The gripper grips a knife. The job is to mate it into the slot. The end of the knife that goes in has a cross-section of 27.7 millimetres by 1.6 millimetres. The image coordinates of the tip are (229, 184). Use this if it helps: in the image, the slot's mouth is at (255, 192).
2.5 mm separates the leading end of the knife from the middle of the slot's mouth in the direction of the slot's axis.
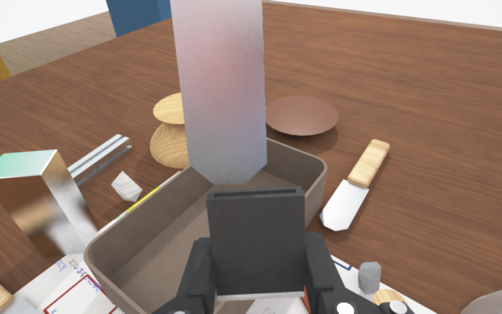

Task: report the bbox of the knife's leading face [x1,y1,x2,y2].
[213, 183, 245, 184]
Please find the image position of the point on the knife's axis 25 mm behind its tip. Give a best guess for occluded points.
(224, 115)
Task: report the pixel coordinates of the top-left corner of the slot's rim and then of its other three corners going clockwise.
(214, 193), (295, 188), (296, 192), (213, 197)
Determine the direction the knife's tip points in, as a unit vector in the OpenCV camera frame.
[0.05, 0.95, 0.32]
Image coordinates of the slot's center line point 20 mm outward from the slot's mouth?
(252, 138)
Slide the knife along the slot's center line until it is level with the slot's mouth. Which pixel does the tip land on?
(230, 190)
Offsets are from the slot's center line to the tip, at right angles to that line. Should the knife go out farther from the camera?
No
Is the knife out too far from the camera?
Yes
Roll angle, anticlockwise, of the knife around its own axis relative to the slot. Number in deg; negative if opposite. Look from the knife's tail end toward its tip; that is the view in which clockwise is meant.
-5
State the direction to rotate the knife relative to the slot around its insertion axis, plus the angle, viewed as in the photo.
counterclockwise, 5°
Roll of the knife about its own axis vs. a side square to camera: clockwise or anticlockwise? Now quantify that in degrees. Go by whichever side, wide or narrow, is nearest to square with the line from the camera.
10° clockwise
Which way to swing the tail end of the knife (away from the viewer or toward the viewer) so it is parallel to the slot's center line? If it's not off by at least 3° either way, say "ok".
ok
